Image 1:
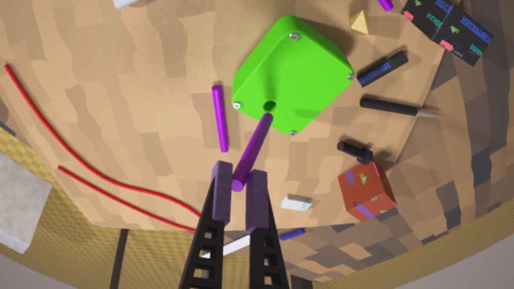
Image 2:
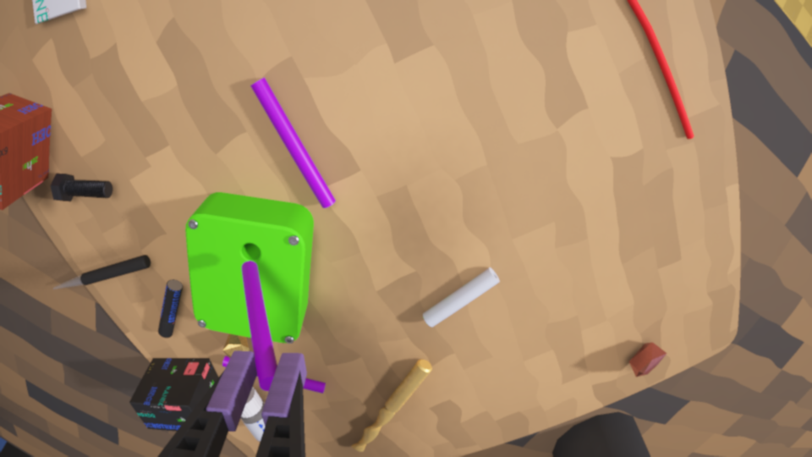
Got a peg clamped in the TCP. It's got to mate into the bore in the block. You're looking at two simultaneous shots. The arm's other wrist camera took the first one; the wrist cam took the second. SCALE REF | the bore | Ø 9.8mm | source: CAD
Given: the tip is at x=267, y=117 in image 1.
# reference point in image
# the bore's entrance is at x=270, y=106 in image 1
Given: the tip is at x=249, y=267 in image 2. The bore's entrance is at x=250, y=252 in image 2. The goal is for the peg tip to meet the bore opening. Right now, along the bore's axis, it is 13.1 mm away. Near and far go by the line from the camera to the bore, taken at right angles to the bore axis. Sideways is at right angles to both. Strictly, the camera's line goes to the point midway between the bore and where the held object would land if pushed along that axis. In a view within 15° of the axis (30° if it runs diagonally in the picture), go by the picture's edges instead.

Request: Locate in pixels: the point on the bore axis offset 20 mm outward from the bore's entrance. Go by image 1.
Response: x=272, y=126
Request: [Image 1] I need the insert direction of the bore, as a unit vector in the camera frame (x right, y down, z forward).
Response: [-0.04, -0.72, 0.70]
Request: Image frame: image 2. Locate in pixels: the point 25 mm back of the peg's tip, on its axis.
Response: x=254, y=302
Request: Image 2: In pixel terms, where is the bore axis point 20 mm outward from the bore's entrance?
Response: x=238, y=275
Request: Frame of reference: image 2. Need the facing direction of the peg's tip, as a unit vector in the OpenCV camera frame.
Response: [-0.36, -0.49, 0.79]
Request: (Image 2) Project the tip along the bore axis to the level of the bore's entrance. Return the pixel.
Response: x=256, y=252
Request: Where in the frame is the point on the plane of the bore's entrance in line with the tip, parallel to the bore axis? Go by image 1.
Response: x=266, y=105
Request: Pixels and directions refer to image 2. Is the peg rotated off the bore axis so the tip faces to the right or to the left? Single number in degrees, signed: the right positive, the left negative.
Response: -19
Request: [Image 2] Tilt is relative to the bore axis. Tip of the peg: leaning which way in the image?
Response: Left
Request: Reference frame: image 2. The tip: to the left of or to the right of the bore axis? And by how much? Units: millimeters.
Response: 3 mm right
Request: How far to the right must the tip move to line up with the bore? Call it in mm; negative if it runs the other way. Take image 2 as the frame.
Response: -3
